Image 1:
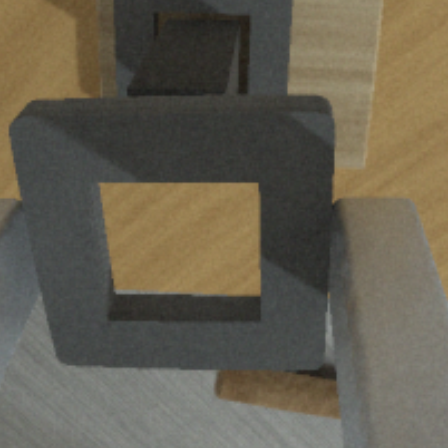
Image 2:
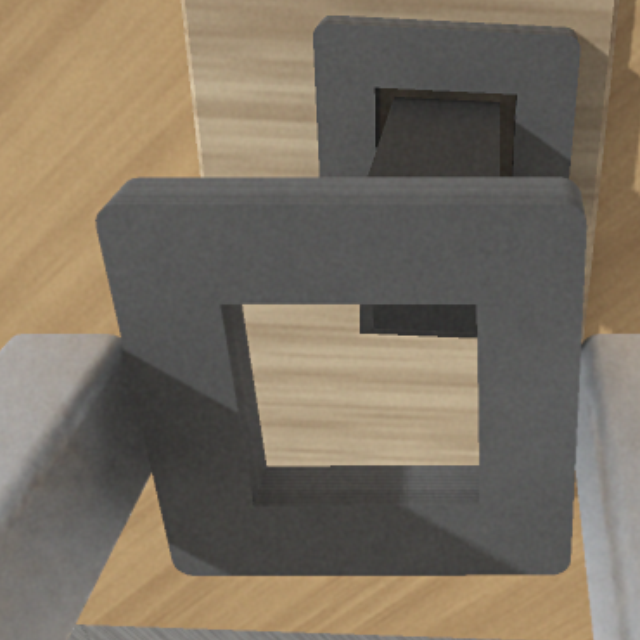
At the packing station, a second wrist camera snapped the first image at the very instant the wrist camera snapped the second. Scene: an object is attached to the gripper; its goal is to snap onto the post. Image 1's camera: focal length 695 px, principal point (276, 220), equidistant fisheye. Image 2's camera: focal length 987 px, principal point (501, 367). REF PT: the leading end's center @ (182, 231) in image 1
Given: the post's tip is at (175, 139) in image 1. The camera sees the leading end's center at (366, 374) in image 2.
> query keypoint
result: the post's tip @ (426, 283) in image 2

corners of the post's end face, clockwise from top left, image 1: (136, 102), (213, 104), (213, 174), (139, 171)
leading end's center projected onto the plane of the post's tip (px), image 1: (199, 152)
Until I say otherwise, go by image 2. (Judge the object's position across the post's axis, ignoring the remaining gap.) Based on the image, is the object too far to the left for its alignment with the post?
Yes
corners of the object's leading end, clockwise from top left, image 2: (116, 176), (582, 175), (566, 533), (192, 534)
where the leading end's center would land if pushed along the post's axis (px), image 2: (391, 263)
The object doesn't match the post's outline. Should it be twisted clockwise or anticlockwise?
clockwise
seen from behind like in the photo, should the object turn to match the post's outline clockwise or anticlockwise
clockwise
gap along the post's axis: 2.7 cm
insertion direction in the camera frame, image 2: [0.00, -0.51, 0.86]
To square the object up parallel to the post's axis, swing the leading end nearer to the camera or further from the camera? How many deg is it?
0°
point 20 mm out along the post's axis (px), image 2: (414, 363)
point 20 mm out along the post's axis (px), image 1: (158, 192)
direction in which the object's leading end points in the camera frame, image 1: [0.00, -0.51, 0.86]
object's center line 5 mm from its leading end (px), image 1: (178, 249)
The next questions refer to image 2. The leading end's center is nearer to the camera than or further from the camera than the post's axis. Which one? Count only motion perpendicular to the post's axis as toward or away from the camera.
nearer
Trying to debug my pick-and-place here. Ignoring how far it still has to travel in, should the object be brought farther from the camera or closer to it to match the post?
Farther
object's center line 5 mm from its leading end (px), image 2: (360, 401)
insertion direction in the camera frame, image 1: [0.00, -0.51, 0.86]
